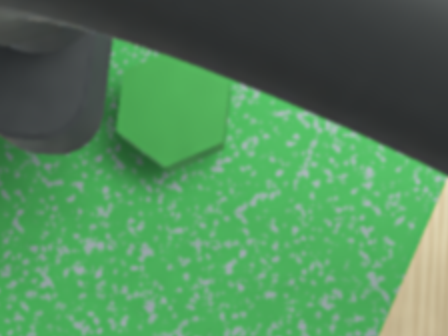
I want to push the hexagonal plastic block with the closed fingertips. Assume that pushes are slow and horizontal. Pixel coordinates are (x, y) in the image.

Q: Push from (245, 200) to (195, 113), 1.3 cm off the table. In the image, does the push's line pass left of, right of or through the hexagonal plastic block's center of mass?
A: Right of it

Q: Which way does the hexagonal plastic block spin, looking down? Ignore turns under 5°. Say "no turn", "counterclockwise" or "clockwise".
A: counterclockwise
